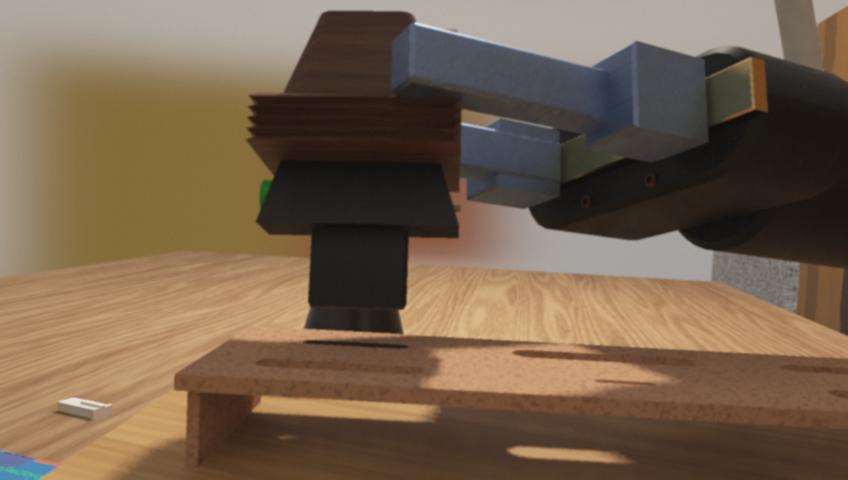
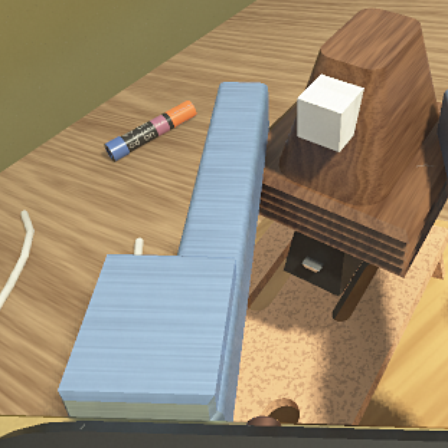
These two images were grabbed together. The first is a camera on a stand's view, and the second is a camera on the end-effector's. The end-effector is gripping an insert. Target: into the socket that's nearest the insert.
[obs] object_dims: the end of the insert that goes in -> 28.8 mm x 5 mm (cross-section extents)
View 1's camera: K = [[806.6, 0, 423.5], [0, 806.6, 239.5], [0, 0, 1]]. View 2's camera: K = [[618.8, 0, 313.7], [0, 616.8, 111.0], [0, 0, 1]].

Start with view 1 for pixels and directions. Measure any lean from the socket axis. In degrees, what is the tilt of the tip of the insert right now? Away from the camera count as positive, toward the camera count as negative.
-14.6°

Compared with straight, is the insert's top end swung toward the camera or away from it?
The top end is swung away from the camera.
